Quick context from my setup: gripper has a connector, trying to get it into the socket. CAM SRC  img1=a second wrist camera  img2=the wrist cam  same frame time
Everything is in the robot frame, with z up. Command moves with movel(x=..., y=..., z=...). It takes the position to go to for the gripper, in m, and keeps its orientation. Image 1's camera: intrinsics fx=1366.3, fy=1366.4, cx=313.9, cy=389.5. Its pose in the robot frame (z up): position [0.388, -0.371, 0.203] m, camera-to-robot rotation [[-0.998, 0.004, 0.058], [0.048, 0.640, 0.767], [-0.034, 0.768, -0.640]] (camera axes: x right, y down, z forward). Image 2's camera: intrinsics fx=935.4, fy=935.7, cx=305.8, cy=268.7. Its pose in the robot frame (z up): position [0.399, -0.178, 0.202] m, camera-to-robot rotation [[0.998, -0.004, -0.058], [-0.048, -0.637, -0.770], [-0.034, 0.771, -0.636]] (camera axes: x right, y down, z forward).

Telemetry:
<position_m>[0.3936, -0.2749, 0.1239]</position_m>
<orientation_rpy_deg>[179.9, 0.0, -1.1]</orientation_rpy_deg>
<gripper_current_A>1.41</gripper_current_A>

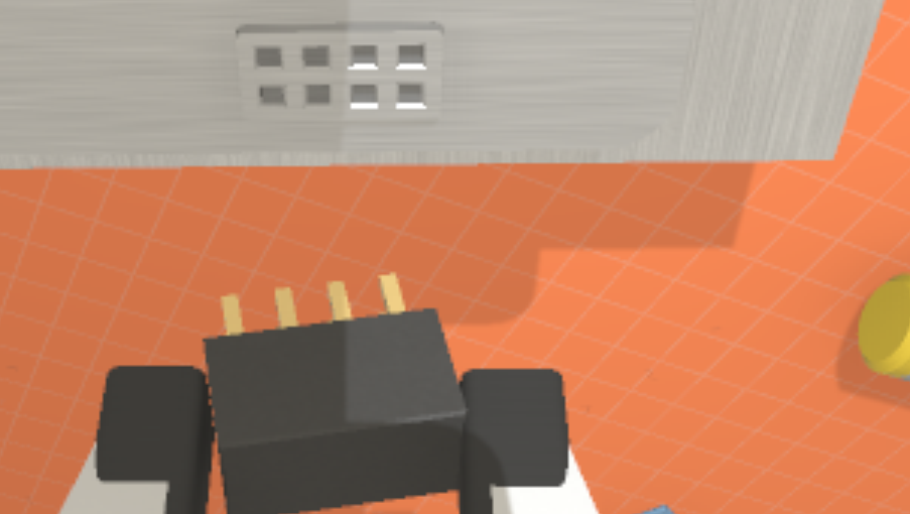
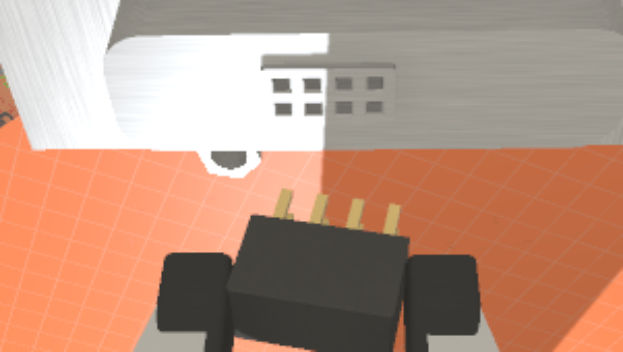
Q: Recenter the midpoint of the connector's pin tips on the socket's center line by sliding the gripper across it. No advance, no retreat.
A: movel(x=0.3912, y=-0.2794, z=0.1239)
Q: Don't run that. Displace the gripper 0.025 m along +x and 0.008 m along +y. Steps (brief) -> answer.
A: Now at [0.3936, -0.2749, 0.1239]
Move by [0.0250, 0.0080, 0.0000]
x: 0.3936 + 0.0250 = 0.4186
y: -0.2749 + 0.0080 = -0.2669
z: 0.1239 + 0.0000 = 0.1239
Final answer: movel(x=0.4186, y=-0.2669, z=0.1239)
